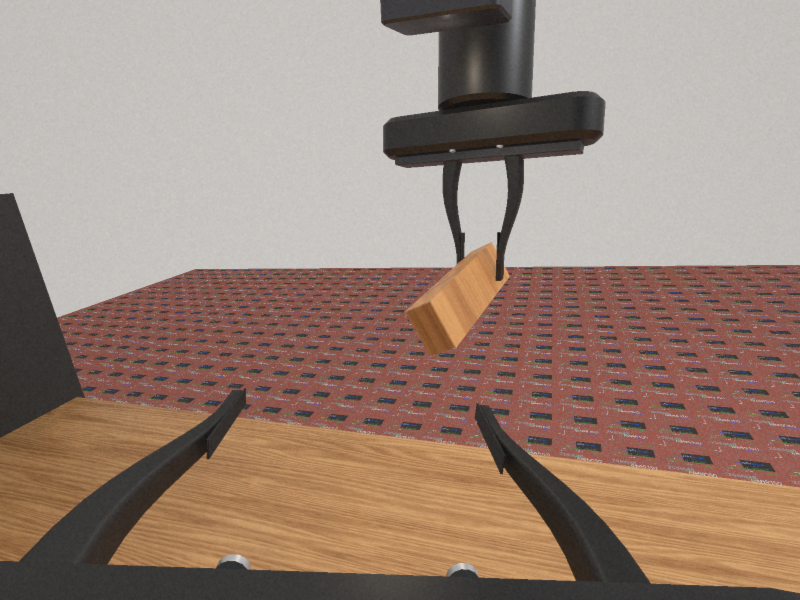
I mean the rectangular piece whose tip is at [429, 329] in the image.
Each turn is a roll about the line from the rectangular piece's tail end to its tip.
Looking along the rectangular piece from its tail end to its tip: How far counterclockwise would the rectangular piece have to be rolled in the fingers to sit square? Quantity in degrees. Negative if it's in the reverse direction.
+25
